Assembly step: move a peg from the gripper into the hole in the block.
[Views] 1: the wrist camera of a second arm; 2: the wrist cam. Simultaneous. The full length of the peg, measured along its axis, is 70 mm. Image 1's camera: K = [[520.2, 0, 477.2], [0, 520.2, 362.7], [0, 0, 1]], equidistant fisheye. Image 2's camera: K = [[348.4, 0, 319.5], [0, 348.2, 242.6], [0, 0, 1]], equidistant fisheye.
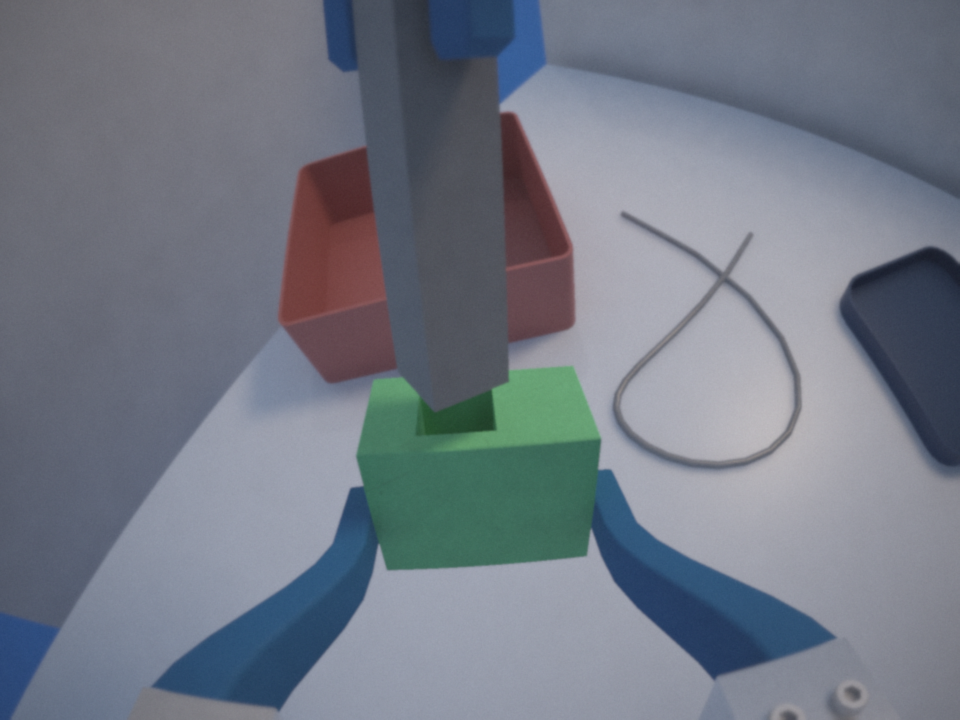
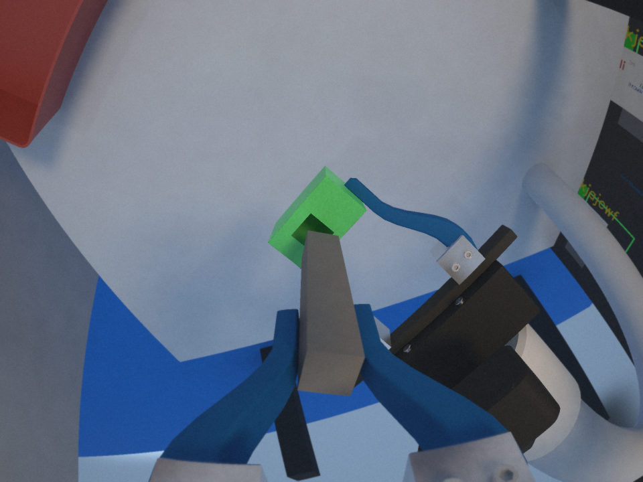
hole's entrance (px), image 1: (455,410)
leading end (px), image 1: (451,377)
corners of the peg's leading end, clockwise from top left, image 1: (397,372), (466,347), (509,382), (434,412)
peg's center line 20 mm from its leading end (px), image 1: (440,250)
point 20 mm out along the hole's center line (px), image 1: (445,297)
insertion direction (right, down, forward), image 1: [0.06, 0.86, 0.50]
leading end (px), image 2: (319,247)
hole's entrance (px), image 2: (312,234)
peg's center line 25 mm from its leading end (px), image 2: (322,277)
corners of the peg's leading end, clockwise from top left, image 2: (307,230), (338,235), (331,263), (301,258)
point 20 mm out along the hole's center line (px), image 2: (311,252)
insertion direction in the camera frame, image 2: [0.00, -0.35, 0.94]
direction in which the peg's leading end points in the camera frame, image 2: [-0.03, -0.38, 0.92]
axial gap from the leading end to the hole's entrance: 8.8 mm
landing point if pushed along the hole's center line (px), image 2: (319,239)
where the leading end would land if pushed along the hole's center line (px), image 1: (456,424)

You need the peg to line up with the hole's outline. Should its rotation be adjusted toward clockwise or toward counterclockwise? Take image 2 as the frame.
It should be adjusted toward clockwise.

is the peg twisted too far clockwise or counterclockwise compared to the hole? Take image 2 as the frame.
counterclockwise

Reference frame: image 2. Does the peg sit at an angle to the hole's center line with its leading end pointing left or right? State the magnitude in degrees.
2° left

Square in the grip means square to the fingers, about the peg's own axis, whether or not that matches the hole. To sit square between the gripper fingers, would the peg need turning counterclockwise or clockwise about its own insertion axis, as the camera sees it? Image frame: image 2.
Counterclockwise

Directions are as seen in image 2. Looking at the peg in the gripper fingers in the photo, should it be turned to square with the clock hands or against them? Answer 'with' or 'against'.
against

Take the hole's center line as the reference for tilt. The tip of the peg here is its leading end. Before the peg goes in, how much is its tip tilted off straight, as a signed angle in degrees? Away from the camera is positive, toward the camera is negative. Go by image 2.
-2°

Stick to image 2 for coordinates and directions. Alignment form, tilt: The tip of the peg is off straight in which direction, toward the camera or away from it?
The tip is off straight by 2° toward the camera.

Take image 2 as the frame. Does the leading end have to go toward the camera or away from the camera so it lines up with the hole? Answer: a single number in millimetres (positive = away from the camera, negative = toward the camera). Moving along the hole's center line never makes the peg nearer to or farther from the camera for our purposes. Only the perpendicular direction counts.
-2.4

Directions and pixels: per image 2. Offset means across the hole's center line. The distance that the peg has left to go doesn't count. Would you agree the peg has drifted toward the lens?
No

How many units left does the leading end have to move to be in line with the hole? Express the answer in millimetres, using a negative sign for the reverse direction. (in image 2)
3.1
